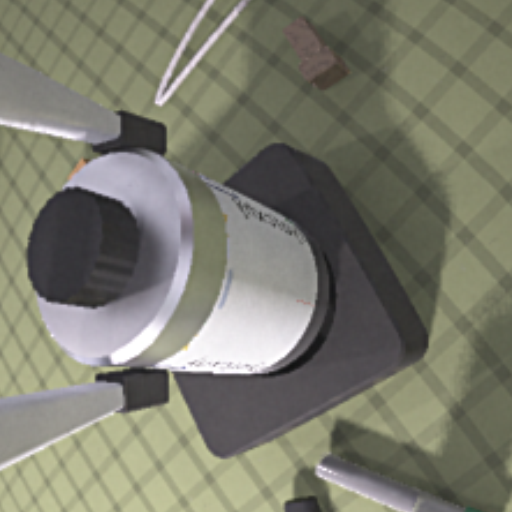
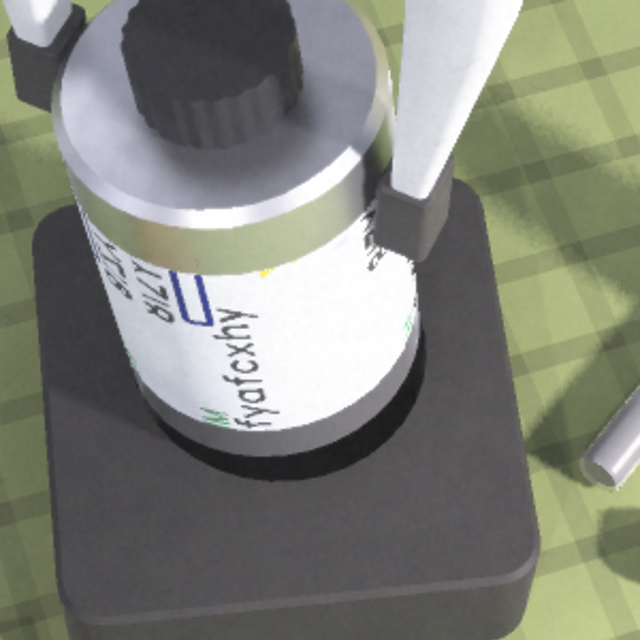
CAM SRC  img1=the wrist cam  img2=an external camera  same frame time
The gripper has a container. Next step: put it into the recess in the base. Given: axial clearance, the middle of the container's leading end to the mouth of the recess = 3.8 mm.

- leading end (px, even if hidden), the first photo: (258, 293)
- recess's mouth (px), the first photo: (262, 297)
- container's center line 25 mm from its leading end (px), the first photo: (217, 282)
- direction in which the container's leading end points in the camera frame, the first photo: [0.61, 0.00, 0.79]
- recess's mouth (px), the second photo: (279, 349)
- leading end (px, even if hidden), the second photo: (275, 336)
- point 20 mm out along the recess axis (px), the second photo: (279, 297)
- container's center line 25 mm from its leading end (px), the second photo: (258, 262)
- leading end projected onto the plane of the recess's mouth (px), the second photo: (275, 345)
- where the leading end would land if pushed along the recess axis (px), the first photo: (263, 293)
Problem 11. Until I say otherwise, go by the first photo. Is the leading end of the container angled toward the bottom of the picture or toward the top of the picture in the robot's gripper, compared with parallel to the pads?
down
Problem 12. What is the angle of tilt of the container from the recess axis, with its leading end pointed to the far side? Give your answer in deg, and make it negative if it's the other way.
0
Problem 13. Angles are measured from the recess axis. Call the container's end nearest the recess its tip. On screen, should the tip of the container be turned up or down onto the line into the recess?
up
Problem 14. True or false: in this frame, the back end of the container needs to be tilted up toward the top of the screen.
False
